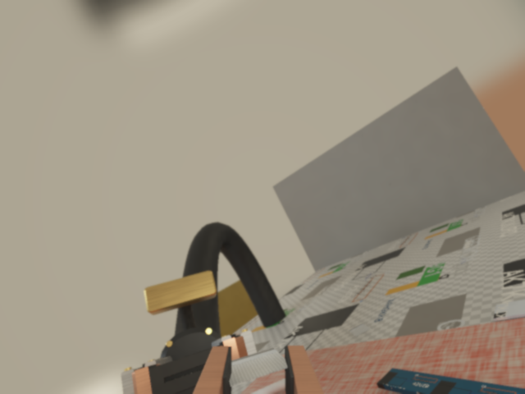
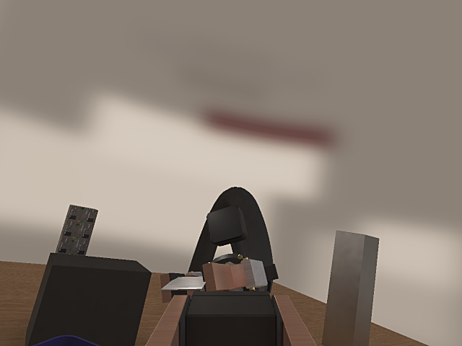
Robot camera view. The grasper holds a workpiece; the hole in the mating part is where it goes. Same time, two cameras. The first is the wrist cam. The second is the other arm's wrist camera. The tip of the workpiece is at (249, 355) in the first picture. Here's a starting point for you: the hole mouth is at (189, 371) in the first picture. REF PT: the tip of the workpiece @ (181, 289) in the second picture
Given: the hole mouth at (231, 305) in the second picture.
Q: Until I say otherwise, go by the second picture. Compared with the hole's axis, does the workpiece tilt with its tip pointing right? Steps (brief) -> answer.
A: Tip at (181, 289)
30 mm back along its center line: (190, 279)
If it were straight, that would be at (188, 271)
The difference has a component of 3.3 px right
At about 1.44 px/mm, that's 3.3 / 1.44 = 2.3 mm
Its rear end leans asin(2.3 / 30) = 4° that way, so its tip points left
=> no

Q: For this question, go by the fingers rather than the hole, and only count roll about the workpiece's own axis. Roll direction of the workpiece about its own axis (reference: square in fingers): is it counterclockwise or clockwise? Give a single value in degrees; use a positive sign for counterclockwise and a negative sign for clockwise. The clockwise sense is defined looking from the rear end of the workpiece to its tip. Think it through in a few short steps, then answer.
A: Across its tip, its midline runs from (161, 290) to (200, 289)
Square in the fingers, that would run from (161, 294) to (200, 284)
So it's rolled about 14° counterclockwise
=> +14

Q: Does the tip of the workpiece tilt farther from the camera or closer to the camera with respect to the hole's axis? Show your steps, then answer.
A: Tip at (181, 289)
30 mm back along its center line: (190, 279)
If it were straight, that would be at (188, 271)
The difference has a component of 6.5 px farther from the camera
At about 1.44 px/mm, that's 6.5 / 1.44 = 4.5 mm
Its rear end leans asin(4.5 / 30) = 9° that way, so its tip points closer to the camera
=> closer

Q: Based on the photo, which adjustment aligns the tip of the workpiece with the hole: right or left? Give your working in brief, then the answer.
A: Tip at (181, 289), hole at (231, 305)
Gap along the axis ≈ 22.8 mm
Pushed straight in, it lands at (173, 308)
Its miss has a component of 56.1 px left
Scale that way ≈ 1.97 px/mm
Offset = 56.1 / 1.97 = 28.5 mm
=> right

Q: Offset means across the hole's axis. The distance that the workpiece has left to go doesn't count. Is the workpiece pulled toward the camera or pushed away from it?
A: pushed

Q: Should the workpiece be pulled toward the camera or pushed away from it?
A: pulled

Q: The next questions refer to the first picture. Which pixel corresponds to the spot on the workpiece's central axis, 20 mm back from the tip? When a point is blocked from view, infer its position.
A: (255, 365)

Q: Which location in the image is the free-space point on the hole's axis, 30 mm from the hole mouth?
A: (186, 375)

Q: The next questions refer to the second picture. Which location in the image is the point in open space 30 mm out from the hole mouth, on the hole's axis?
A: (231, 282)

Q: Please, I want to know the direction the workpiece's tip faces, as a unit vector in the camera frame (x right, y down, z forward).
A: [-0.04, -0.16, -0.99]

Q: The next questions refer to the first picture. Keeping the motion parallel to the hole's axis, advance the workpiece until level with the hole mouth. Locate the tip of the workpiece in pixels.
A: (244, 355)
